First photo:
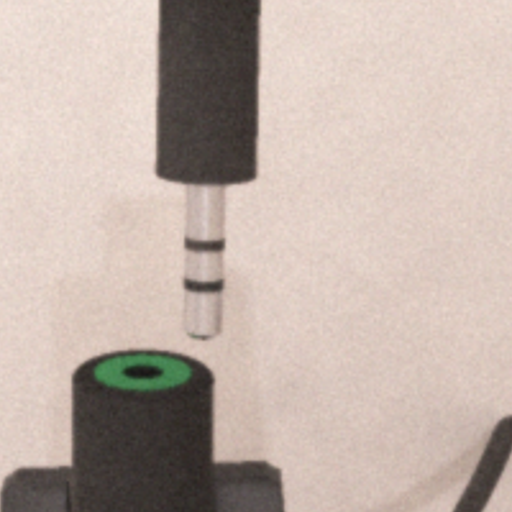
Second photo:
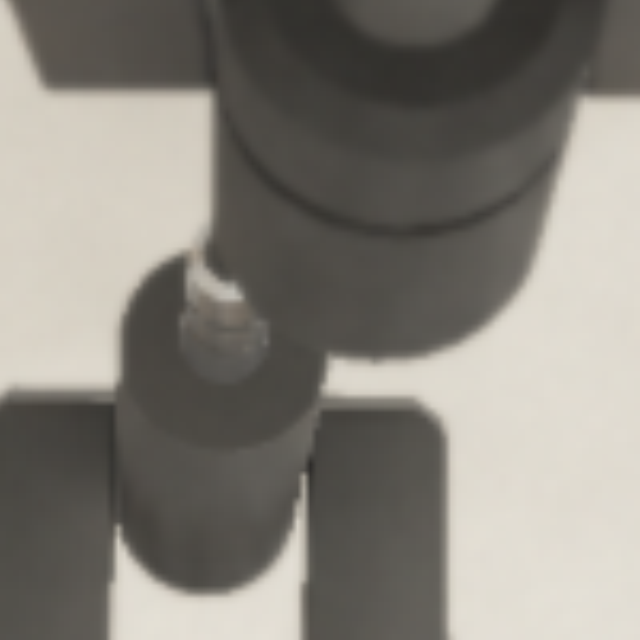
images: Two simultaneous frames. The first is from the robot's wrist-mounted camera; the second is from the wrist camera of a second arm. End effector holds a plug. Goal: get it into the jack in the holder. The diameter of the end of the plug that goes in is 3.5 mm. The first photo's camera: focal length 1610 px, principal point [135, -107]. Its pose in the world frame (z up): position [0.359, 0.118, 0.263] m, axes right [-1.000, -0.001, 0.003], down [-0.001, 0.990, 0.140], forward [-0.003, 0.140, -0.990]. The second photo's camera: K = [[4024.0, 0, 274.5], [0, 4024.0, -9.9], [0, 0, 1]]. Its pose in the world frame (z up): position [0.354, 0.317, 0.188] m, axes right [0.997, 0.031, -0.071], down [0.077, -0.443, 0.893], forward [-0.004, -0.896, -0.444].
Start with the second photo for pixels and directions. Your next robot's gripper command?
Swing the plug's tail end 2 degrees nearer to the camera, pivoting on its tip. Shift the plug 5 mm to the right and 1 mm further from the camera. Then guide it straight in.
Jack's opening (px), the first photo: [143, 372]
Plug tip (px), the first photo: [202, 335]
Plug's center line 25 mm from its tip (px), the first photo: [208, 48]
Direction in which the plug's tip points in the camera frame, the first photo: [-0.02, 1.00, 0.02]
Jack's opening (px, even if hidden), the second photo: [377, 204]
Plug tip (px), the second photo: [234, 253]
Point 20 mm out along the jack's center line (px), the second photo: [354, 357]
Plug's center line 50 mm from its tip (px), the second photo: [203, 526]
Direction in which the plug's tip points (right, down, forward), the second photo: [0.04, -0.33, -0.94]
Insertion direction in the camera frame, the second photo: [0.02, -0.37, -0.93]
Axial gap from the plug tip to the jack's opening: 4 mm
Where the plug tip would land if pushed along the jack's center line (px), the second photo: [236, 223]
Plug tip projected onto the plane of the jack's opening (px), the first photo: [202, 377]

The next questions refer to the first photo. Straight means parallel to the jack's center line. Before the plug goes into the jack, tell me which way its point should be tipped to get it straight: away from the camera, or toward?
Away

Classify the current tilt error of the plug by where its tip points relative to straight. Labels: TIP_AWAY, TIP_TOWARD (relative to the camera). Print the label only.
TIP_TOWARD

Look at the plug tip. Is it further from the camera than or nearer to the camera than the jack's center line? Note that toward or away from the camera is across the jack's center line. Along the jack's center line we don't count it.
Nearer
